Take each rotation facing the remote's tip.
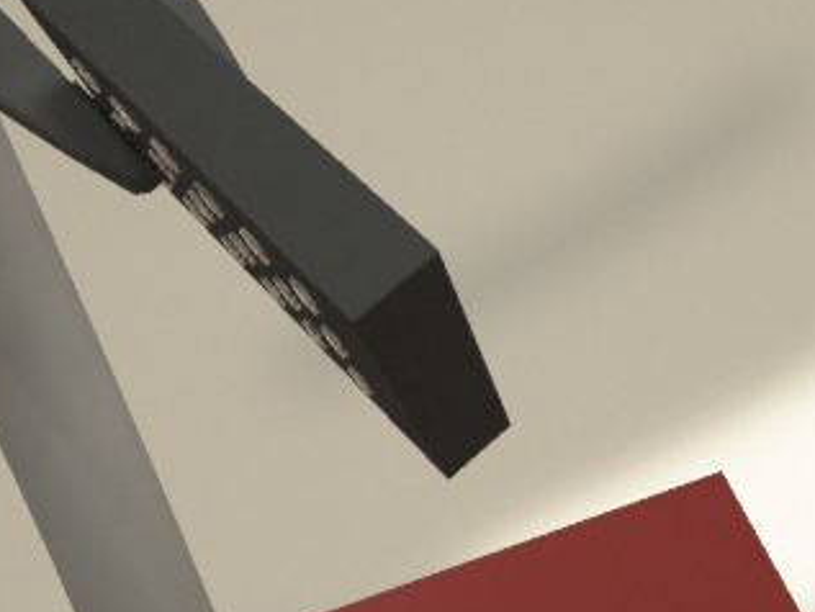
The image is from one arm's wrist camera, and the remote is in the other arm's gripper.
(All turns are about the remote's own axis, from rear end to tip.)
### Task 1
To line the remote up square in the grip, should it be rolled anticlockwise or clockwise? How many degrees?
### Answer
0 degrees
